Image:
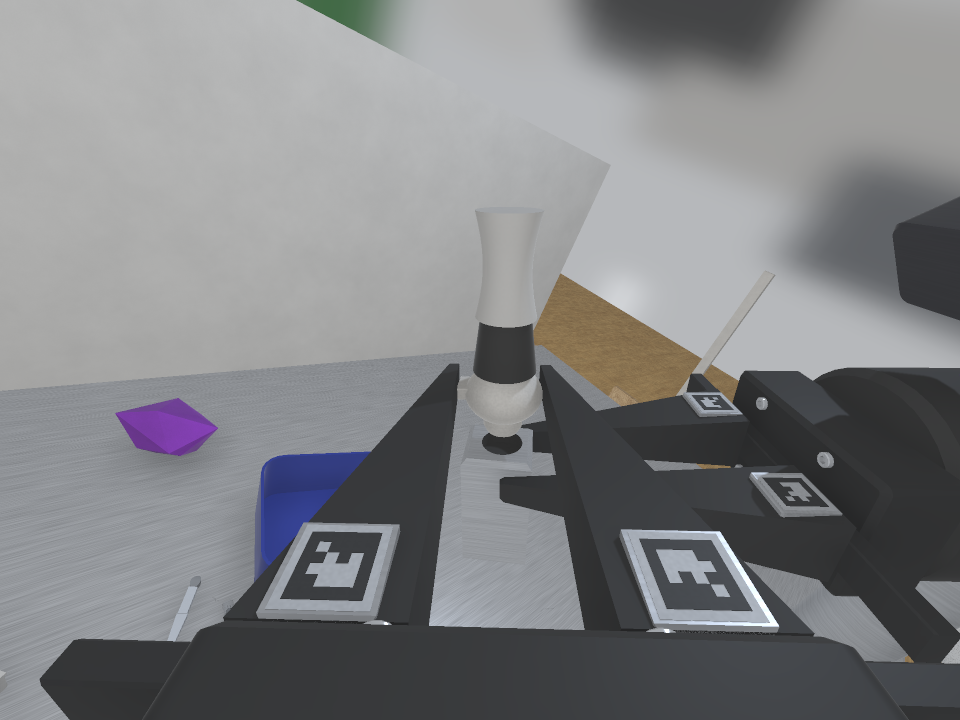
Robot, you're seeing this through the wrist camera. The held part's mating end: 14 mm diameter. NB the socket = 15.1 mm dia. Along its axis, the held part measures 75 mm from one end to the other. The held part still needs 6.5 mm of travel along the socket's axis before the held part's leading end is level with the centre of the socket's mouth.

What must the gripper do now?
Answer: It's lined up and straight, so push it straight in.
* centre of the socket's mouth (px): (502, 441)
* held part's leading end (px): (502, 427)
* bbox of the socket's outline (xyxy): [481, 430, 522, 454]
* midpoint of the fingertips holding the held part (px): (499, 372)
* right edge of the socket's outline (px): (522, 442)
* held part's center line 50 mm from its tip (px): (506, 295)
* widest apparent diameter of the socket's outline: 40 px
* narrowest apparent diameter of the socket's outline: 25 px
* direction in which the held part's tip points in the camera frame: [0.00, 0.90, 0.43]
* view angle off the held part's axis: 55°
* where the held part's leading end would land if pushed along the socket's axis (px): (502, 441)
